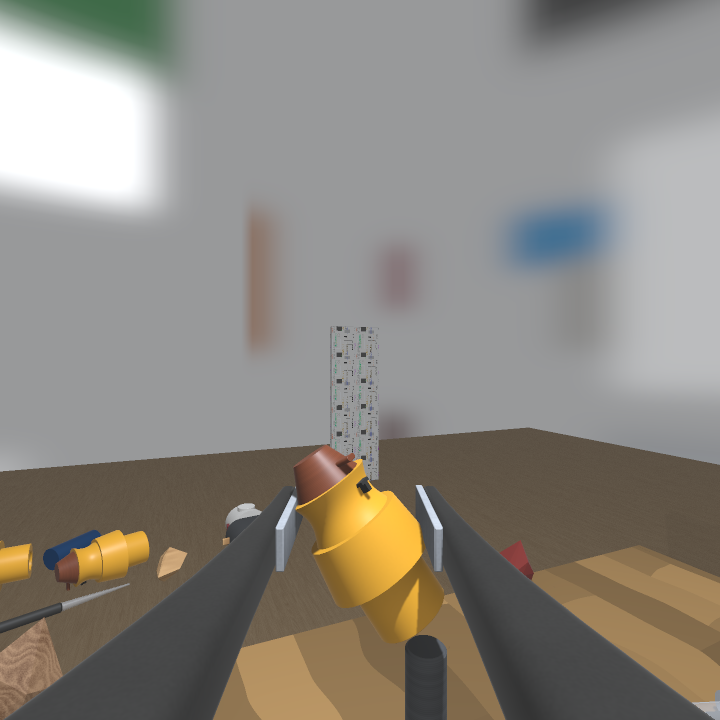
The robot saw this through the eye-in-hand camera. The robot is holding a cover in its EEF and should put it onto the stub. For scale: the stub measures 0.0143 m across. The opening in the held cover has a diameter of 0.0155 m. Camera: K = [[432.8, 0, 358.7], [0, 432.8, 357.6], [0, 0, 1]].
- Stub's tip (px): [425, 646]
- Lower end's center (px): [412, 612]
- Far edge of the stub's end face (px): [425, 634]
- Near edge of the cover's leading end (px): [412, 637]
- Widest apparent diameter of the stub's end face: 36 px
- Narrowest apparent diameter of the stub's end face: 23 px
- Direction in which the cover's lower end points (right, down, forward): [0.56, 0.83, -0.05]
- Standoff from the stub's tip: 12.6 mm
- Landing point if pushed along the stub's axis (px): [412, 649]
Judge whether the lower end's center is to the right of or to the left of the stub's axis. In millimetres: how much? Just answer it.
Left, 4.6 mm
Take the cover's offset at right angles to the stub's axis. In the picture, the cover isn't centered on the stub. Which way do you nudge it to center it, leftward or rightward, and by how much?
Rightward, 4.6 mm
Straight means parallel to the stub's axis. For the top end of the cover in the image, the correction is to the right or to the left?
right
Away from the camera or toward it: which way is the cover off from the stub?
toward
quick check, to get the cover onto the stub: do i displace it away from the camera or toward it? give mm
away from the camera, 2.2 mm
